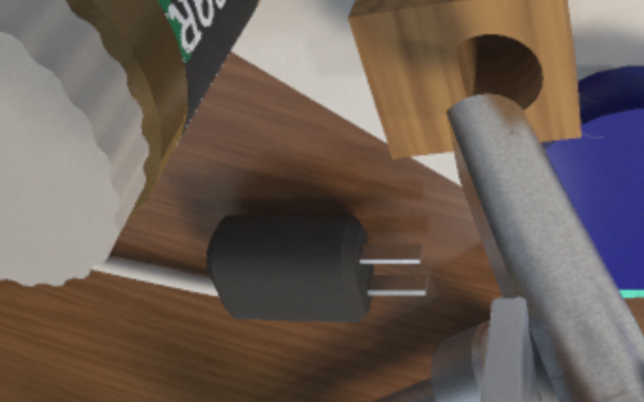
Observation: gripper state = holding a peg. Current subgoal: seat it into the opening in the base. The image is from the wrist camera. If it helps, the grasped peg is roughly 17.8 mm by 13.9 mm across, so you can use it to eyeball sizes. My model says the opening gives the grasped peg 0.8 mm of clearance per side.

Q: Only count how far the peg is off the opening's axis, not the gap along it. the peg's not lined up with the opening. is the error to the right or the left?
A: to the left

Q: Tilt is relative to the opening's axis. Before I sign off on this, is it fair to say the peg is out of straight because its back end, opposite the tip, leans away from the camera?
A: No

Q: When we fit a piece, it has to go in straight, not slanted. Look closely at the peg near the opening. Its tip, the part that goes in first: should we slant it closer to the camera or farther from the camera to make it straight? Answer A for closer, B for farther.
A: A

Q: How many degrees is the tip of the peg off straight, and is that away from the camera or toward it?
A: 4°, away from the camera

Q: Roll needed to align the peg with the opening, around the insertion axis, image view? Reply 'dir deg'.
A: ccw 3

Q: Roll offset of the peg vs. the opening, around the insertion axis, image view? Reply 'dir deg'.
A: cw 3

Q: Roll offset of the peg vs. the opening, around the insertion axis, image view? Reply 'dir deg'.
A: cw 3

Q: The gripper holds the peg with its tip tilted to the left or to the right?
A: The tip is tilted to the left.

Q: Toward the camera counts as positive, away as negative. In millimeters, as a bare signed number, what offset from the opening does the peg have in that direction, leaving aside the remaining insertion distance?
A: -1.0

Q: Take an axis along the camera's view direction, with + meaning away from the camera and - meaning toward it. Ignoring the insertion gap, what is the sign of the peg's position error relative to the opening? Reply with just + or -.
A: +

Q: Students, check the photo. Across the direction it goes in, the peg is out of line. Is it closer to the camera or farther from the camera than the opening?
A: Farther
